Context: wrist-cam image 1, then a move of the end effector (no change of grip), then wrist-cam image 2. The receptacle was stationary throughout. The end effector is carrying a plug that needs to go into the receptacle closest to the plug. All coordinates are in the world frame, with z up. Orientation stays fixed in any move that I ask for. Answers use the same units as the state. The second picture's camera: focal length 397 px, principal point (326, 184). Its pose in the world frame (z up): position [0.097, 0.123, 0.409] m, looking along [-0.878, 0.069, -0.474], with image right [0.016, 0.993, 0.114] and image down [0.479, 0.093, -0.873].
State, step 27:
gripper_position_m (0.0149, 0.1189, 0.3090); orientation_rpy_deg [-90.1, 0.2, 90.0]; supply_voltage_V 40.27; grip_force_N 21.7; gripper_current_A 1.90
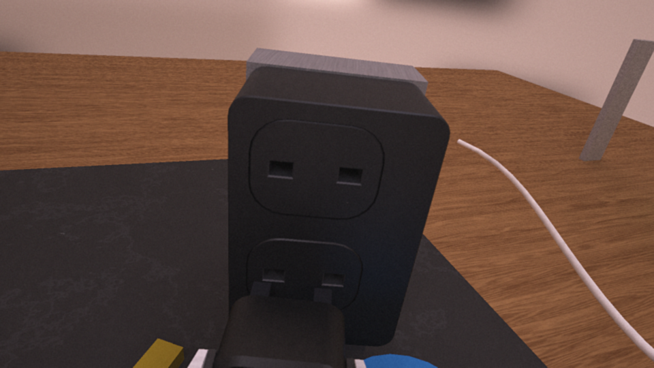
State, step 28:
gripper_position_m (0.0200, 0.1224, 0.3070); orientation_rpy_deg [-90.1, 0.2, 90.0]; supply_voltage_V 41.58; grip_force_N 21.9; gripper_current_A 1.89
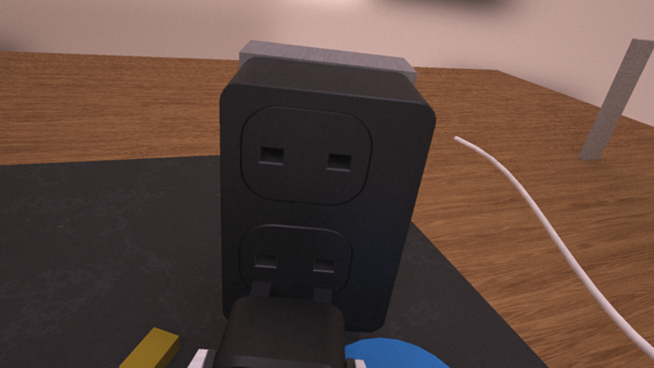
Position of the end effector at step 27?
(0.0149, 0.1189, 0.3090)
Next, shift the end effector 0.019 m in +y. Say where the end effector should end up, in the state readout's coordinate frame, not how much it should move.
(0.0200, 0.1414, 0.3070)
